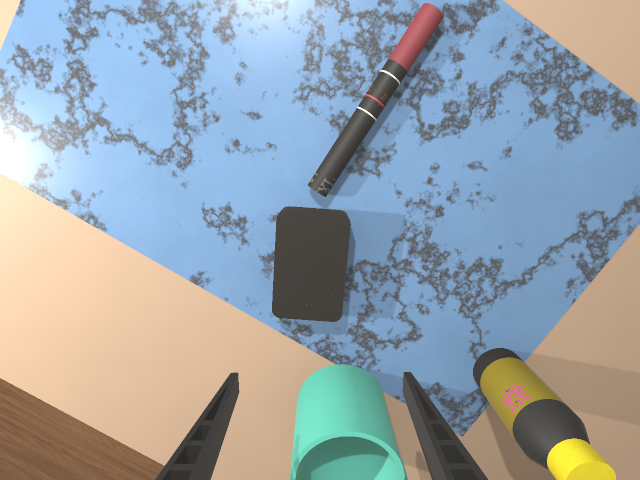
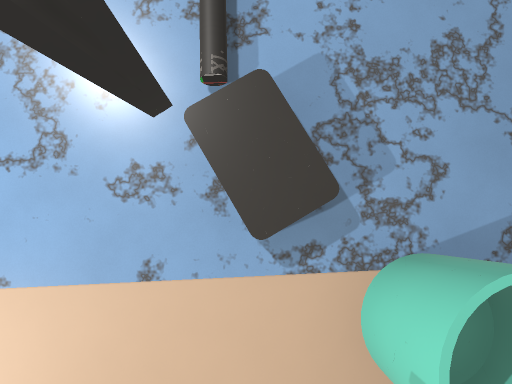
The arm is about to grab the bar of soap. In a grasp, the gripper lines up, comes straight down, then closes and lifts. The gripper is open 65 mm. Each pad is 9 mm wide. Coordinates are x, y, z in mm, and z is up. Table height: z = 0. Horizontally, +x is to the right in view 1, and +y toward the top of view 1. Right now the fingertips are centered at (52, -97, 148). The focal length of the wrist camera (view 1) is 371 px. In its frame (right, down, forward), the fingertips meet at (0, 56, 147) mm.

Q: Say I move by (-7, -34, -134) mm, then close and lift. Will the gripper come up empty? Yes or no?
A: Yes

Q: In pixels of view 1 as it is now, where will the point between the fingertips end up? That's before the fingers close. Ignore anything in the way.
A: (310, 318)

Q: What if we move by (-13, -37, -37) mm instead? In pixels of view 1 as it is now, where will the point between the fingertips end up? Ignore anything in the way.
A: (295, 403)

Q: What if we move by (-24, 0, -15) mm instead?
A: (266, 361)

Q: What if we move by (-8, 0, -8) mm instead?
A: (302, 371)

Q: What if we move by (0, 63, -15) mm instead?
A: (320, 219)

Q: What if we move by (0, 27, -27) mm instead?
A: (320, 292)

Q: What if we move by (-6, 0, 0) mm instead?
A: (306, 382)

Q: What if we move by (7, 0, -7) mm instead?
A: (337, 372)

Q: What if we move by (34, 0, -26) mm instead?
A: (393, 348)
